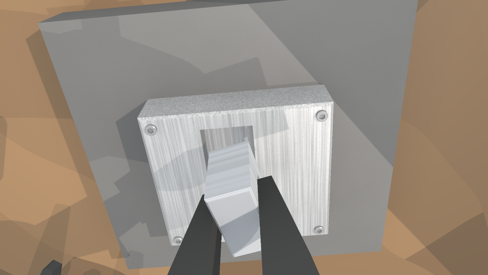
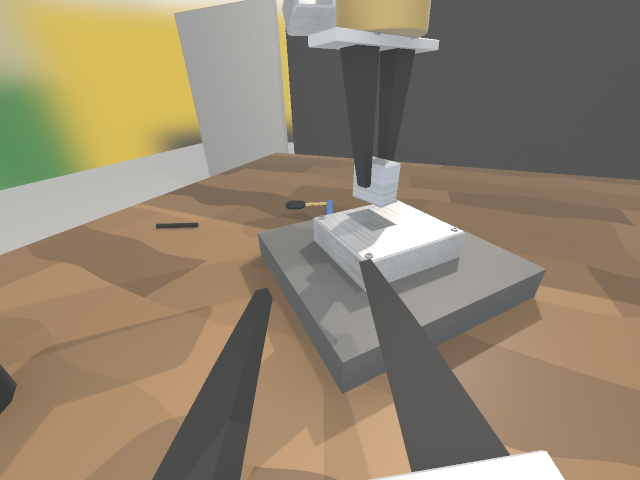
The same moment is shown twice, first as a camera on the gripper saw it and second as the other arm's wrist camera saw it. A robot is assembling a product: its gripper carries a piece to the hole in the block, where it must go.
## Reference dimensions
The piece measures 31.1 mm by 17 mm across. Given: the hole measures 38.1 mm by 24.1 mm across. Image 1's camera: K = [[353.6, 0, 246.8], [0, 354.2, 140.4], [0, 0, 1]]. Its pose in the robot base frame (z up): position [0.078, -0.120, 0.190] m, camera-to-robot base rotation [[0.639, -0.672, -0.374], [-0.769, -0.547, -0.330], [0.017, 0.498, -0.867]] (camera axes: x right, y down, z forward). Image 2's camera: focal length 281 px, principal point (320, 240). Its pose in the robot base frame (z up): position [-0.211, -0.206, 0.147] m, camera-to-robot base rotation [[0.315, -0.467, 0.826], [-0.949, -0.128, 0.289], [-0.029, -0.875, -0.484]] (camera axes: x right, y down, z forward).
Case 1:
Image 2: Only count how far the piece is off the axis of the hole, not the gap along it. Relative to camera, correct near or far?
Near
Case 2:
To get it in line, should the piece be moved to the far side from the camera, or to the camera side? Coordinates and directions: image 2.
To the camera side, 6.0 mm.
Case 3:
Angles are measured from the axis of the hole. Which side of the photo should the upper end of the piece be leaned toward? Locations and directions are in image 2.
The left.
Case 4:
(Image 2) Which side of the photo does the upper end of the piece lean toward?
The right.
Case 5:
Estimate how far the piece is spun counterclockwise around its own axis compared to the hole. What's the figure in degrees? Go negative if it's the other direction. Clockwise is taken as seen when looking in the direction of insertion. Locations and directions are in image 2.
13
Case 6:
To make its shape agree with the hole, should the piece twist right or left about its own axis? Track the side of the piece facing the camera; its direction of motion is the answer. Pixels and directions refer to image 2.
left
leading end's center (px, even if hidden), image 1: (240, 173)
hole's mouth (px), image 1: (230, 162)
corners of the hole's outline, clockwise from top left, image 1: (199, 129), (252, 125), (258, 192), (211, 195)
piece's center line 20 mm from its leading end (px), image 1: (241, 204)
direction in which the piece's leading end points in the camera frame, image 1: [-0.03, -0.52, 0.85]
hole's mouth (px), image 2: (369, 219)
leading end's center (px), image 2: (373, 199)
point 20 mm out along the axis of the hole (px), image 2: (371, 196)
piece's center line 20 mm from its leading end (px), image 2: (375, 175)
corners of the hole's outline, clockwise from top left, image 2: (345, 213), (368, 208), (396, 224), (371, 231)
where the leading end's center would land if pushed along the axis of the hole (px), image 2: (372, 216)
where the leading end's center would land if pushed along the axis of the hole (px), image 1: (240, 155)
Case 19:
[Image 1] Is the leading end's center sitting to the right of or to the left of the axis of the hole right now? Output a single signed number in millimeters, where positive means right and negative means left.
4.6
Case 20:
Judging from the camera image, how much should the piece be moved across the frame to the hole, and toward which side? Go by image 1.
4.6 mm toward the left
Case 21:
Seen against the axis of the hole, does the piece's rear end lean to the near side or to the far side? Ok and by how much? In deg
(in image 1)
far side, 2°
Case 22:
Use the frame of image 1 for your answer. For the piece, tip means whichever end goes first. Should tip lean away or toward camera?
away
